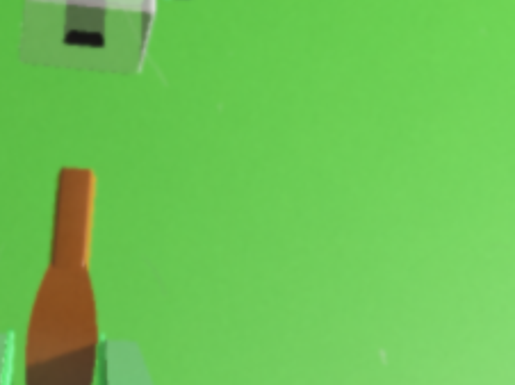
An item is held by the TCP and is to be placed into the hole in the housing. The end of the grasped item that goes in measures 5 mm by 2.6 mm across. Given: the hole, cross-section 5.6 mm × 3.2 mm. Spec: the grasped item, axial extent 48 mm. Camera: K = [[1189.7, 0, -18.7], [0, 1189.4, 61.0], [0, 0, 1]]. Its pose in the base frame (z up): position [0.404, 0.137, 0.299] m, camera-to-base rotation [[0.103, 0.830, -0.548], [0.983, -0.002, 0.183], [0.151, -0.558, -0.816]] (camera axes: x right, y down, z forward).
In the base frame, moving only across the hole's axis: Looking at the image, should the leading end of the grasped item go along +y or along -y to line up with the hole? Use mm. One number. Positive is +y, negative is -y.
-0.5
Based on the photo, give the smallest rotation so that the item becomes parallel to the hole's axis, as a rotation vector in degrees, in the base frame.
[-2, -8, 0]
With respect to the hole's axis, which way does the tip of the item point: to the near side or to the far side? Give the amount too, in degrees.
8° to the near side
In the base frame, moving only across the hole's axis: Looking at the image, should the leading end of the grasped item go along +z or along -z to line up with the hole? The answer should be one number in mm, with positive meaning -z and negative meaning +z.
-3.2
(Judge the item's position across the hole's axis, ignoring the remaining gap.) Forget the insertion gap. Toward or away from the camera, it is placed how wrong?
Too far away from the camera
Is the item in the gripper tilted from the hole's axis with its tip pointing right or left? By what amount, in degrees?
1° right
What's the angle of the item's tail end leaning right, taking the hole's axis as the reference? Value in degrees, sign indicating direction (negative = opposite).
-1
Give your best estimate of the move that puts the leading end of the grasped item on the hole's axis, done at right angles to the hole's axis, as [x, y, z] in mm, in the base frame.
[-0.2, -0.5, 3.2]
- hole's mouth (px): [84, 38]
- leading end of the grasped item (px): [76, 171]
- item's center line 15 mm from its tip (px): [66, 283]
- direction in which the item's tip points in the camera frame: [0.12, -0.87, 0.48]
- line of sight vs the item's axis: 66°
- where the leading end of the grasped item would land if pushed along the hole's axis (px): [83, 53]
